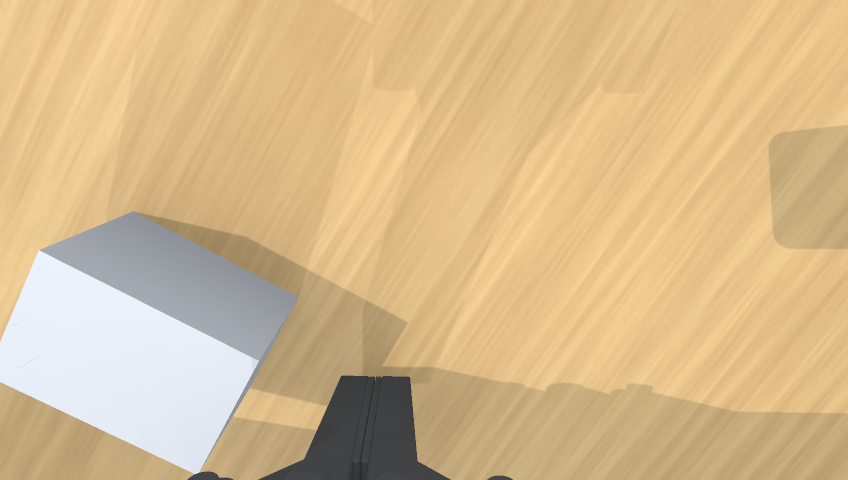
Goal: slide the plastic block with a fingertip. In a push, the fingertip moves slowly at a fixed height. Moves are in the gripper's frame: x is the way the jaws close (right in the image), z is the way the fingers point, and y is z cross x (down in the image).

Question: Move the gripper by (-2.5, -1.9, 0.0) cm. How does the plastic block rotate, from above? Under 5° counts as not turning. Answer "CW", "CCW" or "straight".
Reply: CCW

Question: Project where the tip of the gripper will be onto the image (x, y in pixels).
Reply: (254, 325)

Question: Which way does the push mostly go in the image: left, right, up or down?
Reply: left
